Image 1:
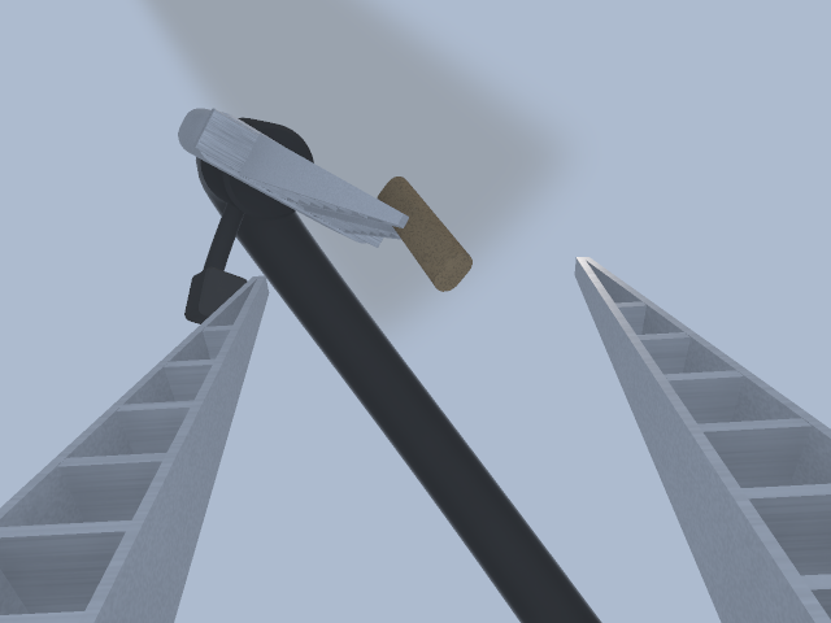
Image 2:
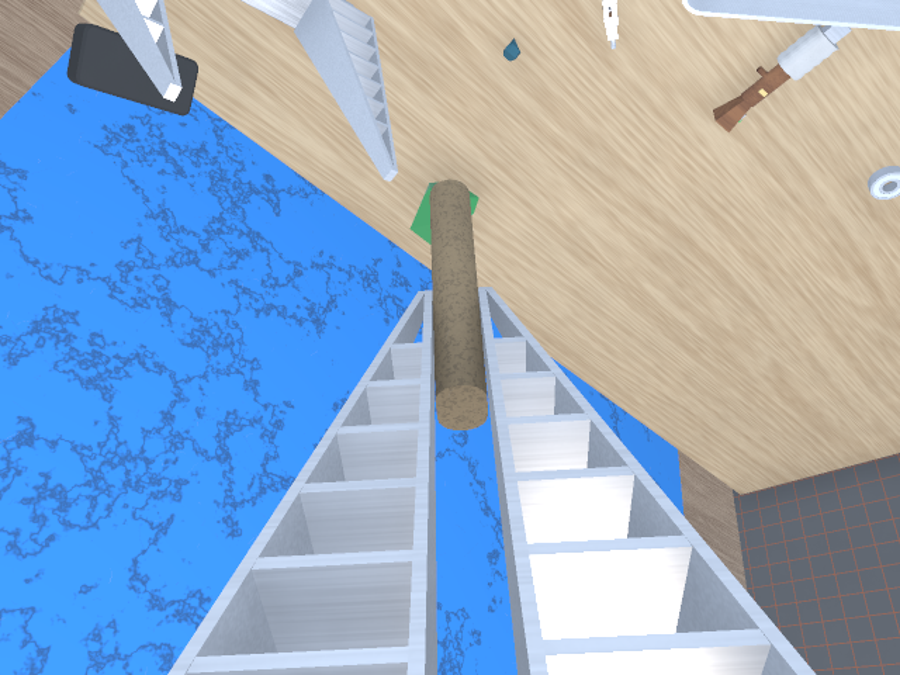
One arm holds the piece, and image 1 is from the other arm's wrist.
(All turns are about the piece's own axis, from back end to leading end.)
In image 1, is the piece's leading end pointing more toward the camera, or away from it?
toward
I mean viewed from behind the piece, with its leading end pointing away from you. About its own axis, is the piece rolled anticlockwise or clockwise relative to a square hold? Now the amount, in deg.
0.0°
